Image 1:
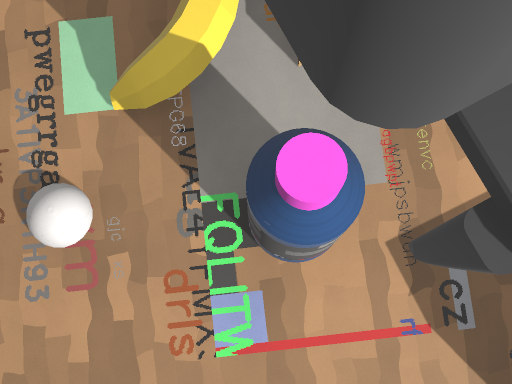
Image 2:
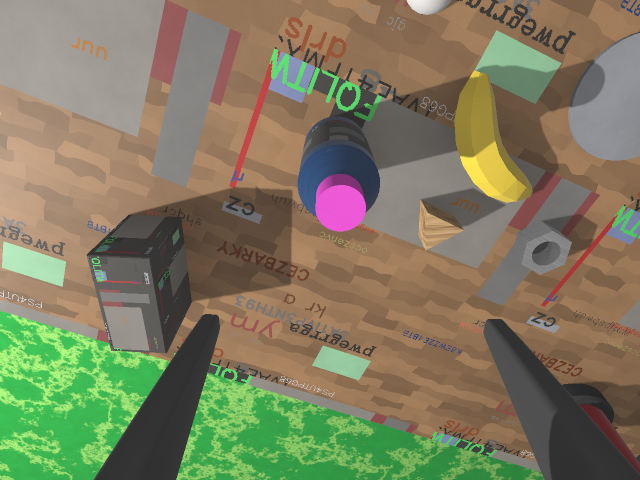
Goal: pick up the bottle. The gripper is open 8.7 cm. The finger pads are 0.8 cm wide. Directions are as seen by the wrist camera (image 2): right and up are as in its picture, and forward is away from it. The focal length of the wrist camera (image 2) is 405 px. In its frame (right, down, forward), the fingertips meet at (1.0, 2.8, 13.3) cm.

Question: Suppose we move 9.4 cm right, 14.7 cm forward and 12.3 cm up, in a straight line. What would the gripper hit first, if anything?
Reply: Nothing

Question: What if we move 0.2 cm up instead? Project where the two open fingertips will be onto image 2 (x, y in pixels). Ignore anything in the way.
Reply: (219, 314) and (484, 319)

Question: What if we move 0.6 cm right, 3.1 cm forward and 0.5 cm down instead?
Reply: (254, 317) and (469, 321)

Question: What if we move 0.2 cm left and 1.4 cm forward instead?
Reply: (222, 314) and (462, 318)

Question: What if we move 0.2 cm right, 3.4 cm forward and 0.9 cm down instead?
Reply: (243, 326) and (454, 330)

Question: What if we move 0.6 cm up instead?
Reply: (219, 303) and (484, 307)

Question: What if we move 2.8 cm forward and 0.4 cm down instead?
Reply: (237, 316) and (455, 320)

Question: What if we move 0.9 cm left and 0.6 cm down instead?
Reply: (190, 340) and (455, 345)
